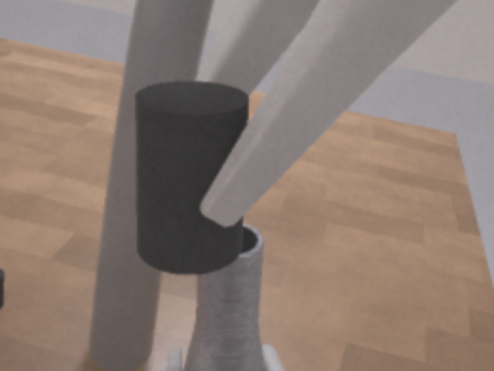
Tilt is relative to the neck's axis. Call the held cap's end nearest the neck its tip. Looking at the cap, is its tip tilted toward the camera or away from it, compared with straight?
toward
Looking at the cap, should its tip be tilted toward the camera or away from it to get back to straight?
away
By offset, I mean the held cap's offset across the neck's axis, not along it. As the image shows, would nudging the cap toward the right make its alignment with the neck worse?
No
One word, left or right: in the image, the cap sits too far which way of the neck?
left
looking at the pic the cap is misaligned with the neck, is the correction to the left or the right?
to the right
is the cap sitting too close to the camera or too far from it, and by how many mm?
too close to the camera, 3.9 mm
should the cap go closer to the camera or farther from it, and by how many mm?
farther from the camera, 3.9 mm
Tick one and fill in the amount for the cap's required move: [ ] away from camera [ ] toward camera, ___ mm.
Away from camera, 3.9 mm
